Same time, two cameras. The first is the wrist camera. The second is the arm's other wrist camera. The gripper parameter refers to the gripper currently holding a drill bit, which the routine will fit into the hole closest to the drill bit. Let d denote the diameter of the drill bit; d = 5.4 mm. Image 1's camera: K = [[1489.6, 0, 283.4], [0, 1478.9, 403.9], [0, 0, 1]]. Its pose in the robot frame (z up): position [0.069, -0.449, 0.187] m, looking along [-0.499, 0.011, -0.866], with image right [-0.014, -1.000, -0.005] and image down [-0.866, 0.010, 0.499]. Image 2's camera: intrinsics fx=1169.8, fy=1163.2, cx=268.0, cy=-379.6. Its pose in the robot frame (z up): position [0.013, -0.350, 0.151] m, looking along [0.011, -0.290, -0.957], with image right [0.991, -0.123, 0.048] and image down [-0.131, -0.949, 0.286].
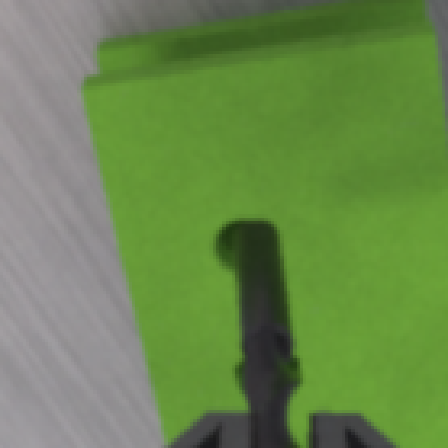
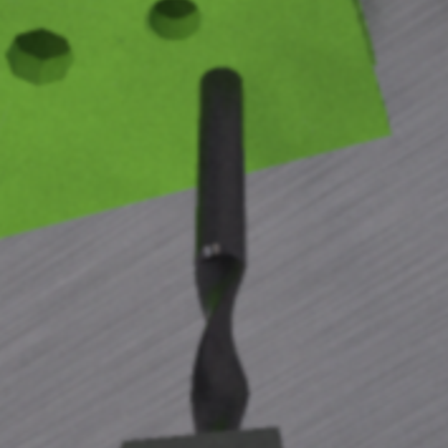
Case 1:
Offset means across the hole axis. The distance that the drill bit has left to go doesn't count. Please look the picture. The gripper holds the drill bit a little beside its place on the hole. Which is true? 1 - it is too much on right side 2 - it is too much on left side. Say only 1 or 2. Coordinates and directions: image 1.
1

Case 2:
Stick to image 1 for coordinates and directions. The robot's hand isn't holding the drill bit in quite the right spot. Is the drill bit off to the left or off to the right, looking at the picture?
It's off to the right.

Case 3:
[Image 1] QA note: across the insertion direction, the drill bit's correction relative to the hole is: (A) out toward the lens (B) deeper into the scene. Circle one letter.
B

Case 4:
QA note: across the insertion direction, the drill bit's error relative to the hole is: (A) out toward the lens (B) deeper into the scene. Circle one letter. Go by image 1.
A
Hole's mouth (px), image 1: [243, 246]
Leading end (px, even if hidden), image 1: [256, 238]
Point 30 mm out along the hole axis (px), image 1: [235, 362]
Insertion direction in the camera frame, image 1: [0.00, -0.50, 0.87]
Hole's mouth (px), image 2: [174, 20]
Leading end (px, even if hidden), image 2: [221, 81]
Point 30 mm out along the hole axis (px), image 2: [166, 195]
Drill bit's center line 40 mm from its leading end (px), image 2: [220, 400]
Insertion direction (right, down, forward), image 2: [-0.05, -0.29, 0.96]
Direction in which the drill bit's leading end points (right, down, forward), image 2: [-0.04, -0.35, 0.94]
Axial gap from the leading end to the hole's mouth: 10.5 mm
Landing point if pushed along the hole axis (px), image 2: [220, 27]
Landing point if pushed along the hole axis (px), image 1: [258, 203]
